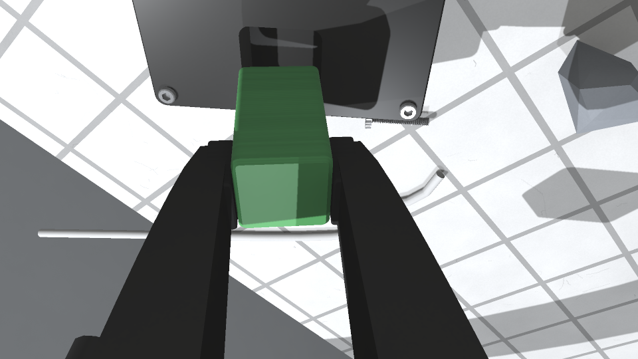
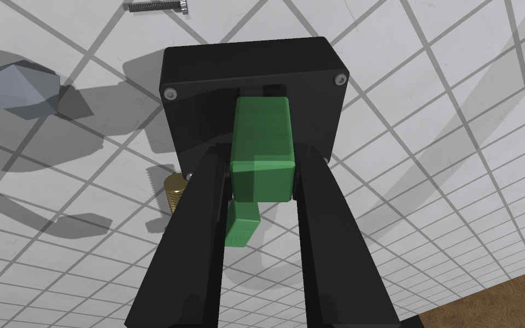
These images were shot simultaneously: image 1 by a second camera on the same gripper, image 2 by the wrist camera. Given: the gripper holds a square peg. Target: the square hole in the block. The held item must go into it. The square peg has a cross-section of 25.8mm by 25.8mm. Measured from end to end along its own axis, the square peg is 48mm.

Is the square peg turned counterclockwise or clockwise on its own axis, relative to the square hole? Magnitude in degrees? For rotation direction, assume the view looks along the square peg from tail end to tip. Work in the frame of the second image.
0.0°
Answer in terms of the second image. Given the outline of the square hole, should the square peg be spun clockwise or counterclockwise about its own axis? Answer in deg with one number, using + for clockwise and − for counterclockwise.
0.0
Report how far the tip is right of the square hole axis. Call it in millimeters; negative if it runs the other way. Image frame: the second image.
-0.4
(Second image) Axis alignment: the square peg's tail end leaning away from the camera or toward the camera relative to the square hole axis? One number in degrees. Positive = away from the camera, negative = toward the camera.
-2.8
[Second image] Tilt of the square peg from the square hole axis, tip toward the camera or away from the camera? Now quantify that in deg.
away, 2.8°
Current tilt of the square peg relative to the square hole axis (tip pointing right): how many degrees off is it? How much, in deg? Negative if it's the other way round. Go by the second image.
+8.7
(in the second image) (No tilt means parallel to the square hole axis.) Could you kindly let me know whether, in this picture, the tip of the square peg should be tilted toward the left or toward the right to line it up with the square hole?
The tip should be tilted toward the left.
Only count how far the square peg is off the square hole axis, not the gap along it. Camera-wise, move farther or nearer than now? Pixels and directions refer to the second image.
Farther
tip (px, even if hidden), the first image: [279, 98]
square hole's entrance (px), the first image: [281, 66]
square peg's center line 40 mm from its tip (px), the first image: [282, 177]
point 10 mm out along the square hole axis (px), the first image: [277, 81]
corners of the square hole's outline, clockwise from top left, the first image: [237, 25], [322, 30], [320, 103], [244, 98]
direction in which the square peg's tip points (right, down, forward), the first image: [-0.08, -0.68, 0.73]
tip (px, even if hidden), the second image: [262, 116]
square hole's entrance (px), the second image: [261, 107]
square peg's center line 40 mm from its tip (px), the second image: [262, 171]
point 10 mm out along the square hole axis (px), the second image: [263, 118]
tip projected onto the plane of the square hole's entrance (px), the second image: [258, 101]
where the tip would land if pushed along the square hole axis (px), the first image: [285, 78]
